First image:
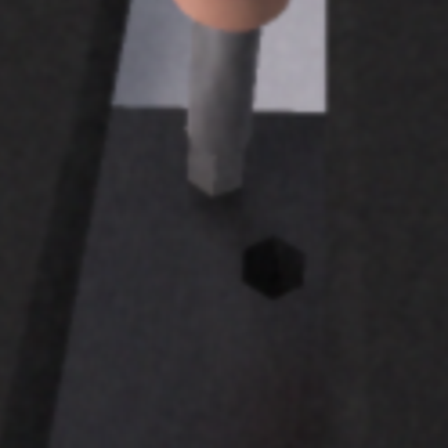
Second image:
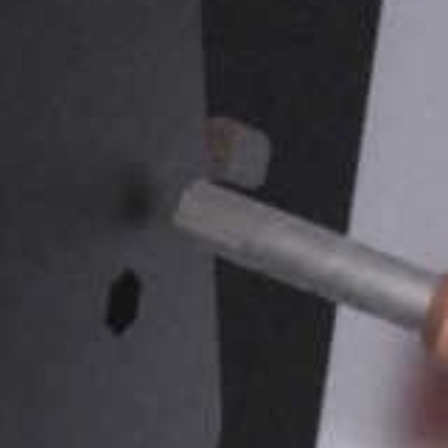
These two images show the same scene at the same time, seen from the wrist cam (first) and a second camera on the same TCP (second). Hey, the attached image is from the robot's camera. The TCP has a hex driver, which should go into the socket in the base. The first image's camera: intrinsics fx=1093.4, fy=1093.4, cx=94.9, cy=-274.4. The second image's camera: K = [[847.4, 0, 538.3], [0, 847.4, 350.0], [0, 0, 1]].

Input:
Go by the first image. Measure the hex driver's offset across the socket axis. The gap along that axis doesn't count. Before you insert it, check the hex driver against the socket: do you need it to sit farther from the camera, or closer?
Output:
Closer
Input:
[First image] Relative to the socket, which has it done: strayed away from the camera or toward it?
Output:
away
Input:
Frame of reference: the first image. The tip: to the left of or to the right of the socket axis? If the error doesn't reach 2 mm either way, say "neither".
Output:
Left
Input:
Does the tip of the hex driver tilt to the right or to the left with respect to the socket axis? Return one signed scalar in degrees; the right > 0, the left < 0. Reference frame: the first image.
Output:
-8.3
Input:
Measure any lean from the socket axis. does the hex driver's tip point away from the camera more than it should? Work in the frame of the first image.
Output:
yes
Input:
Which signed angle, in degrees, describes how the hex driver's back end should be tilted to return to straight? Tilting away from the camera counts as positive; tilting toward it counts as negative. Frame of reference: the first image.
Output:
+4.9°
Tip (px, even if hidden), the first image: (215, 171)
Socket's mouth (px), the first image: (273, 267)
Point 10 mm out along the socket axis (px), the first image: (267, 219)
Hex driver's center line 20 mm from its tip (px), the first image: (222, 82)
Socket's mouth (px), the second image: (123, 302)
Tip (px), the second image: (185, 207)
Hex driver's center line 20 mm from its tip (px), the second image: (322, 262)
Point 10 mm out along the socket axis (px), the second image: (198, 319)
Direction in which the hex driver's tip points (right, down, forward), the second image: [-0.93, -0.37, -0.05]
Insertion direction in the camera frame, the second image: [-0.98, -0.21, -0.01]
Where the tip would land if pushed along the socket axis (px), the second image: (164, 203)
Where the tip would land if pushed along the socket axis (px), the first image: (217, 184)
